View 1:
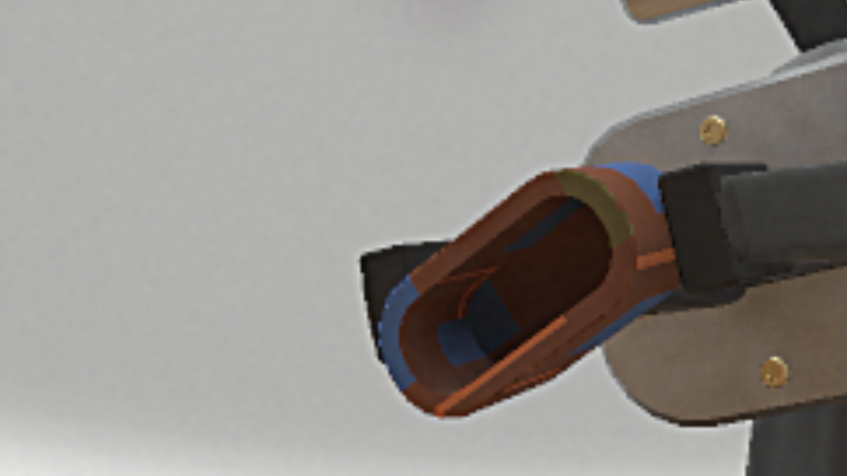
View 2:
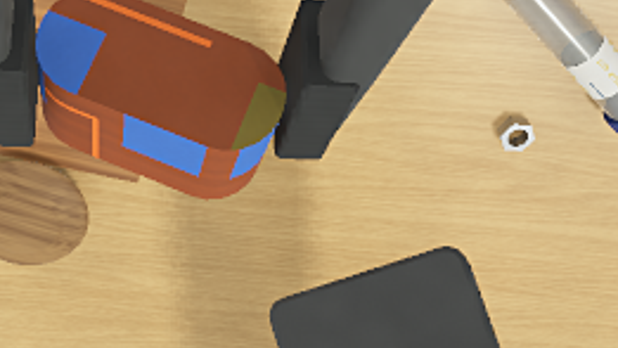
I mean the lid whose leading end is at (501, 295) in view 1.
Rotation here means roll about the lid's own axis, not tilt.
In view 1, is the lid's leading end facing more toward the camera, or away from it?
Toward
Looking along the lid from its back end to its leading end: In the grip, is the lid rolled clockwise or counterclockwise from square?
Clockwise
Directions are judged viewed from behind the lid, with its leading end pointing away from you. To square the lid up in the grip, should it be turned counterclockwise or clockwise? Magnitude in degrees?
21.0° counterclockwise
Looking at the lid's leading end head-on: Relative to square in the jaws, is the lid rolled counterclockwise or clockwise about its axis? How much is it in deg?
21.0° counterclockwise
